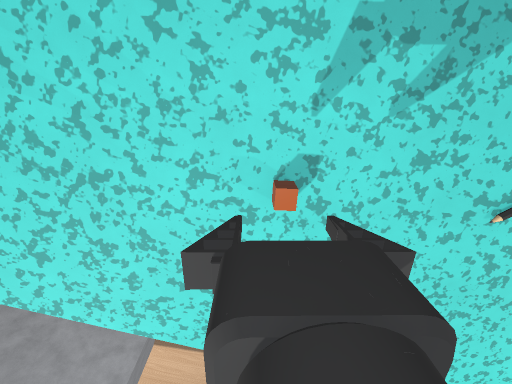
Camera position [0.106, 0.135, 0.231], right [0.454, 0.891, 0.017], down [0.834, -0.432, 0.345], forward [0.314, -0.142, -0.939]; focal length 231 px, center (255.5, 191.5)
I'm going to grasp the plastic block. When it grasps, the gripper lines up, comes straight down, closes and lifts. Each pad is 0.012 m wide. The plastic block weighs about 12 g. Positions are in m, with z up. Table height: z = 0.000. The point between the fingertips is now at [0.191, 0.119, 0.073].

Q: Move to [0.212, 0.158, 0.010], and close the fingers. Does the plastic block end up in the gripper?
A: No

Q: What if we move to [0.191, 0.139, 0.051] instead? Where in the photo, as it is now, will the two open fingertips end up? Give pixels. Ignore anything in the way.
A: [264, 200] and [340, 200]

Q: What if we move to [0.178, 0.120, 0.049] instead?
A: [236, 195] and [313, 195]

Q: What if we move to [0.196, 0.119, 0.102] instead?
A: [243, 249] and [342, 249]

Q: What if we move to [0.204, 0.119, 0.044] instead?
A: [249, 217] and [321, 218]
